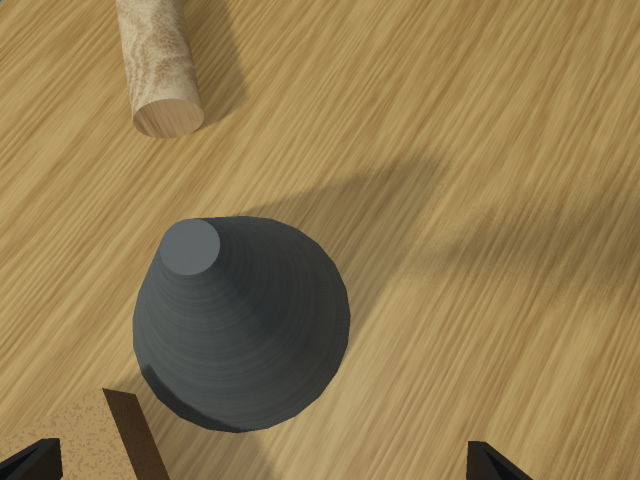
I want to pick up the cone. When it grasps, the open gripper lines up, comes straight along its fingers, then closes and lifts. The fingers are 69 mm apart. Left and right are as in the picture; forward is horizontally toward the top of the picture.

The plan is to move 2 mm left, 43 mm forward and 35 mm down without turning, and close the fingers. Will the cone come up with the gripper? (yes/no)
yes

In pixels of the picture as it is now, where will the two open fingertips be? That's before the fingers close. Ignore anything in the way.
(141, 271) and (410, 273)
